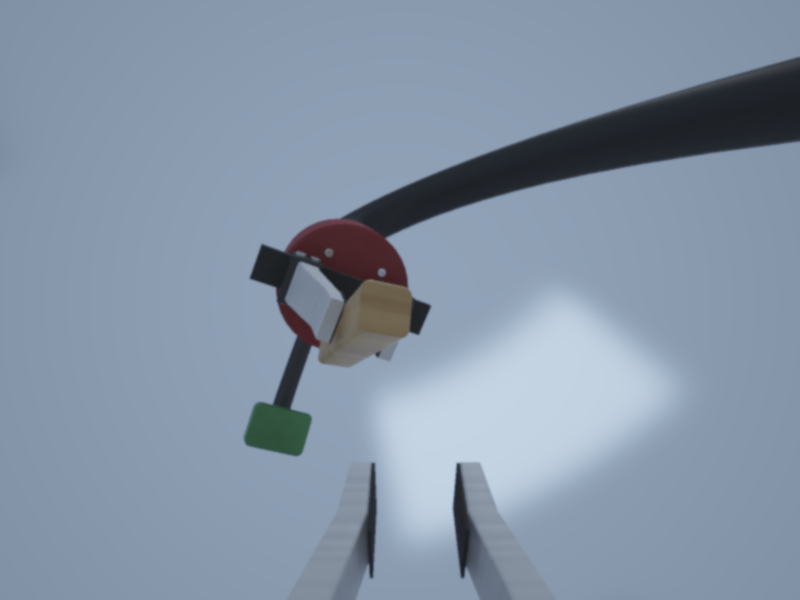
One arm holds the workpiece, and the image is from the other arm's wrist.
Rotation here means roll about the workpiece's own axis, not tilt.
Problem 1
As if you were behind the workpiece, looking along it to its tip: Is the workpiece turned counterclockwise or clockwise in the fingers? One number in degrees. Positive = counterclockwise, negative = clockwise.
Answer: -7
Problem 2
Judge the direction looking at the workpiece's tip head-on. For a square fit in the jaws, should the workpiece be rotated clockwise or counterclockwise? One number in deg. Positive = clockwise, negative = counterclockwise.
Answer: 7
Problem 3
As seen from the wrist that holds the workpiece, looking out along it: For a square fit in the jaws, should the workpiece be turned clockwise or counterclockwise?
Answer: counterclockwise
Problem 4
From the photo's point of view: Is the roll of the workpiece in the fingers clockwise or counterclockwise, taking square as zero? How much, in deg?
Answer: counterclockwise, 7 degrees
